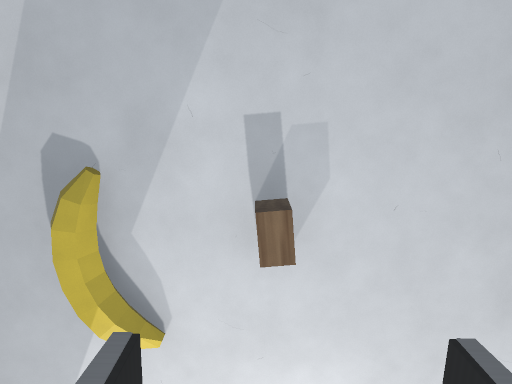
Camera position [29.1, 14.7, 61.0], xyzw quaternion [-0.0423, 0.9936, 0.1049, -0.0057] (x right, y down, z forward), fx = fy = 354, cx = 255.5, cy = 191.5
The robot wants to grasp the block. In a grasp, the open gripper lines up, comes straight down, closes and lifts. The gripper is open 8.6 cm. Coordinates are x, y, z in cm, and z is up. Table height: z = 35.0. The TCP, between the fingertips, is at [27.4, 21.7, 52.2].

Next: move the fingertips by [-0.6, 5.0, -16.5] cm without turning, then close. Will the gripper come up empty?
Yes

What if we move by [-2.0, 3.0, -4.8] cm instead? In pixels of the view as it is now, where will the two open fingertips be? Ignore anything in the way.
[221, 354] and [417, 358]

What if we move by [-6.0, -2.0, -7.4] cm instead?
[316, 234] and [494, 238]

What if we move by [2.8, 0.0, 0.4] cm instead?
[32, 371] and [348, 377]
